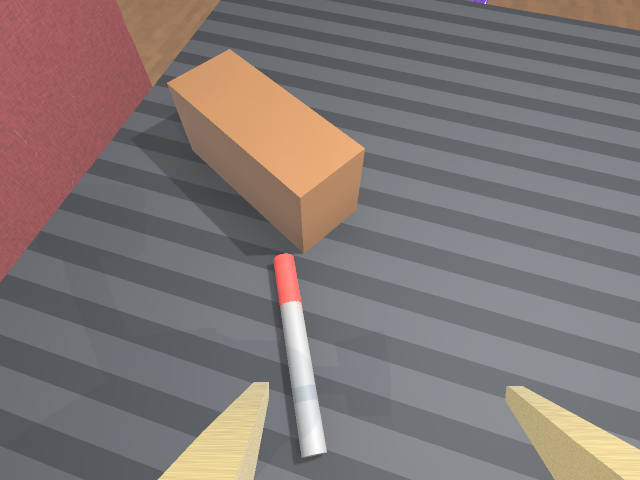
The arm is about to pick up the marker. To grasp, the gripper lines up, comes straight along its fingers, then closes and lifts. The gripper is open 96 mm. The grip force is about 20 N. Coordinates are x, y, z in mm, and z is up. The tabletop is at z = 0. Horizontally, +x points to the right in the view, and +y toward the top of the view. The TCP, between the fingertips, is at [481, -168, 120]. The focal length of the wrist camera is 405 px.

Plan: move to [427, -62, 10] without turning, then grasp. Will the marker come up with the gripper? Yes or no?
Yes

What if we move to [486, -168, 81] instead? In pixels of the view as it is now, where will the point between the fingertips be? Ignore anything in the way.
[386, 405]

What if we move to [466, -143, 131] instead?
[350, 322]
